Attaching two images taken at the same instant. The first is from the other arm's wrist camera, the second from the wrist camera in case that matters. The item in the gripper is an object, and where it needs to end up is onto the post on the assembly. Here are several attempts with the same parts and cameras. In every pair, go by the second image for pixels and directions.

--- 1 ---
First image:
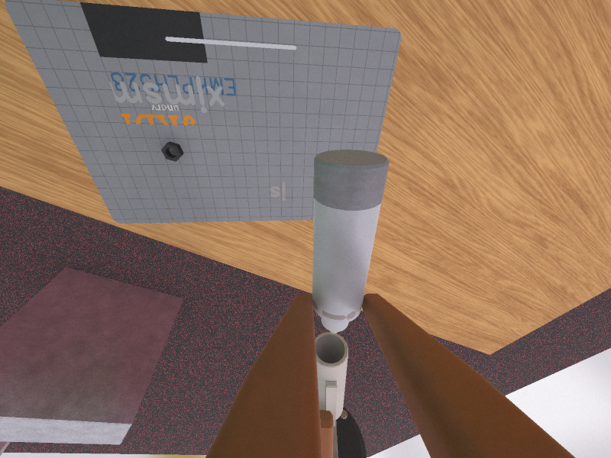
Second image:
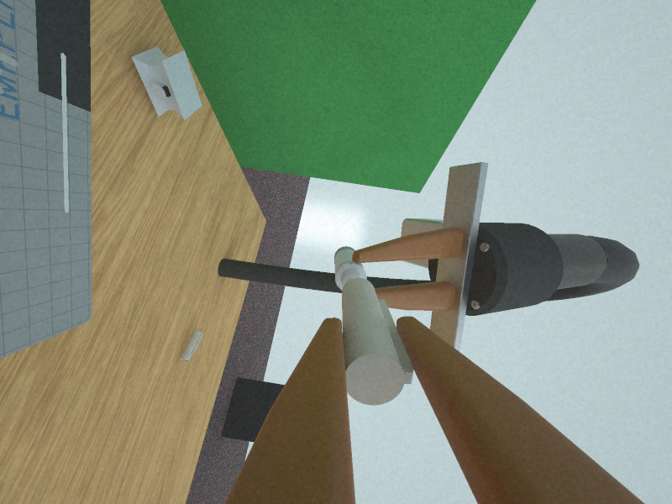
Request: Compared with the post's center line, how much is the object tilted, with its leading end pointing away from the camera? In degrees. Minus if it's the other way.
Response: -2
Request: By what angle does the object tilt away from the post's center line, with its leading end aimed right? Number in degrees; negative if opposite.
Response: 2
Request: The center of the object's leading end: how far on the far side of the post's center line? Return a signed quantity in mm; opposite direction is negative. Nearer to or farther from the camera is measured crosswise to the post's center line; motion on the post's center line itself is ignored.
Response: -1
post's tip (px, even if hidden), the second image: (353, 287)
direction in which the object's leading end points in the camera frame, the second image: [0.01, -0.24, 0.97]

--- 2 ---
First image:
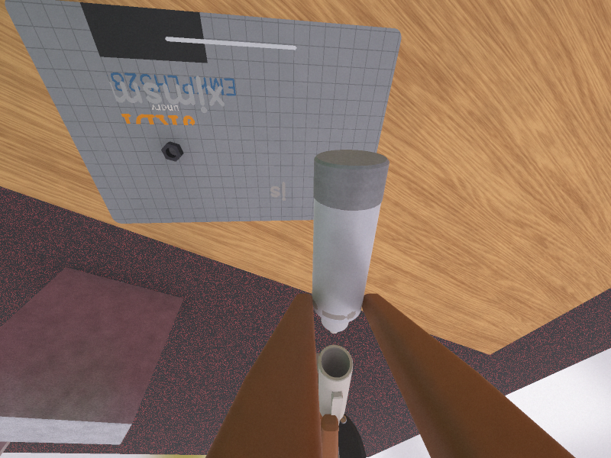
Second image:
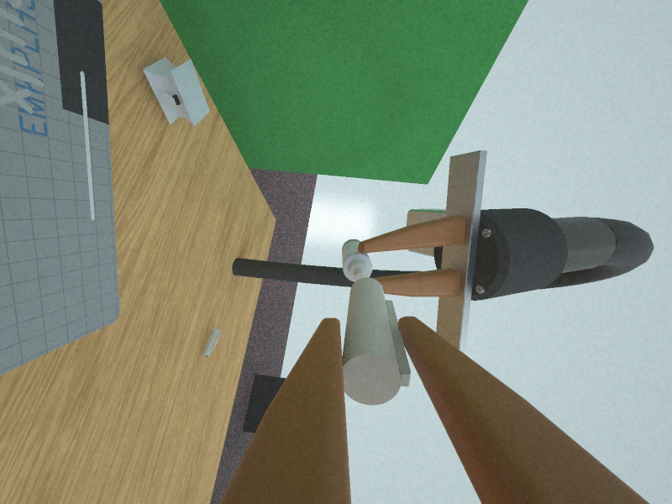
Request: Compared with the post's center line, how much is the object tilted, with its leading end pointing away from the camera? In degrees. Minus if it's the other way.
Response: -1
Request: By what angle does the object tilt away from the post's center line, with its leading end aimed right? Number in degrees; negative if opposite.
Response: 5
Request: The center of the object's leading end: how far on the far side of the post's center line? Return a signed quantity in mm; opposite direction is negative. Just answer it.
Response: 2
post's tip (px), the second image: (359, 275)
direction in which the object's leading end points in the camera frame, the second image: [0.10, -0.25, 0.96]
